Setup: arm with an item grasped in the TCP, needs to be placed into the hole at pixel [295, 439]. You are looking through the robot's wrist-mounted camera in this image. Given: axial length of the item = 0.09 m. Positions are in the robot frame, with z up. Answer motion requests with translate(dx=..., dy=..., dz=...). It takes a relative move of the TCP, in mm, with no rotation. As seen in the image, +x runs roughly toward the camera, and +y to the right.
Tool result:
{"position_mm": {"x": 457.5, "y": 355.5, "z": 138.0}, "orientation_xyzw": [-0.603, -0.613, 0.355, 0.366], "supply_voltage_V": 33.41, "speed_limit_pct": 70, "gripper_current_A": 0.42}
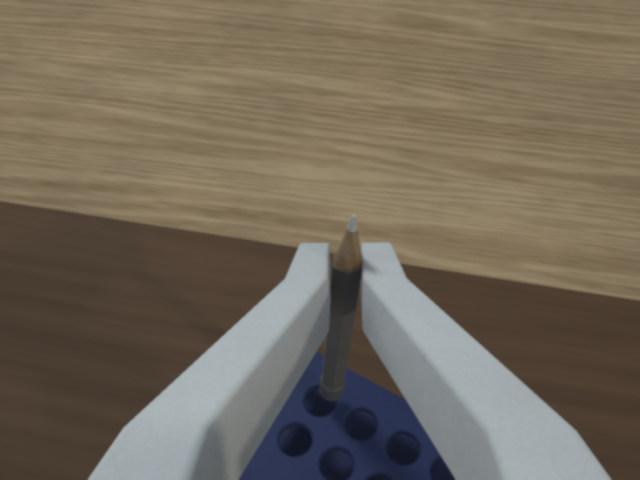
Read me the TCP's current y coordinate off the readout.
355.5 mm
